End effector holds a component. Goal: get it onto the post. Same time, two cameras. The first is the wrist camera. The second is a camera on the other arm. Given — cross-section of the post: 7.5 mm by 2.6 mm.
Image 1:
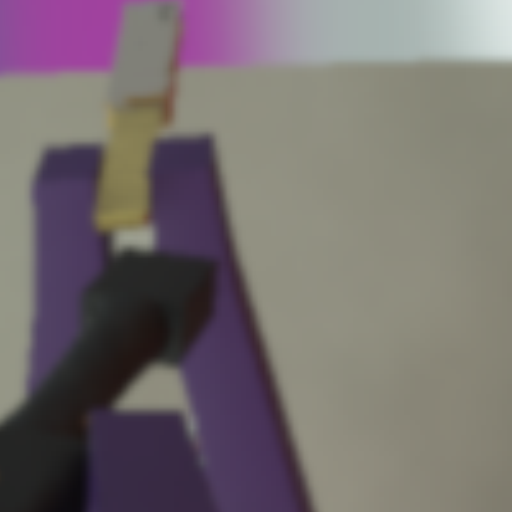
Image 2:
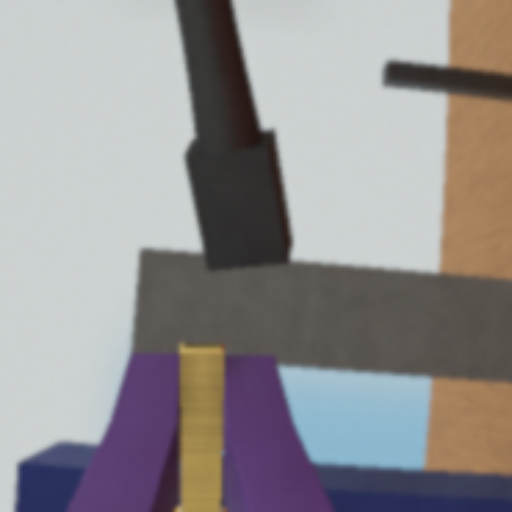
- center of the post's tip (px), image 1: (121, 223)
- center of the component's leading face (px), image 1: (169, 281)
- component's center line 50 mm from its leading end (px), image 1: (51, 427)
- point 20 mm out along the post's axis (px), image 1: (111, 287)
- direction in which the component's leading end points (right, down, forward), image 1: [0.35, -0.32, 0.88]
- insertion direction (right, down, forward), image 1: [0.15, -0.46, 0.88]
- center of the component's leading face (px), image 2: (251, 256)
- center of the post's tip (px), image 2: (202, 345)
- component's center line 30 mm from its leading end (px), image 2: (216, 71)
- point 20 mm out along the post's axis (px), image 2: (203, 245)
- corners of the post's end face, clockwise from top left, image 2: (184, 343), (220, 343), (220, 348), (184, 347)
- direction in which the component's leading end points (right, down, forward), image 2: [0.18, 0.88, 0.45]
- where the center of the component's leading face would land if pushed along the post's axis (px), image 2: (247, 348)
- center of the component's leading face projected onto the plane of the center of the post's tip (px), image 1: (174, 223)
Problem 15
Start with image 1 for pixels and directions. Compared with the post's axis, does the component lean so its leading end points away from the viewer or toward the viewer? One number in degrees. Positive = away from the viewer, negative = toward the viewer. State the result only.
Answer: 6
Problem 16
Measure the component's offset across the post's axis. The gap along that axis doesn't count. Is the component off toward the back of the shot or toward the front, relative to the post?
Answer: Toward the front
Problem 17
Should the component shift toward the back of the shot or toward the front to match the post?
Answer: Toward the back
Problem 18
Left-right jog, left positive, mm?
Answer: 7.4 mm
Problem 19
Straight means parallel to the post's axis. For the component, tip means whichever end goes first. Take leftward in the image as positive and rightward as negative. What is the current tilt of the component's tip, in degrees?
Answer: -13°
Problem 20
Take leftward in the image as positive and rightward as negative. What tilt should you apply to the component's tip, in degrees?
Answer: 13°
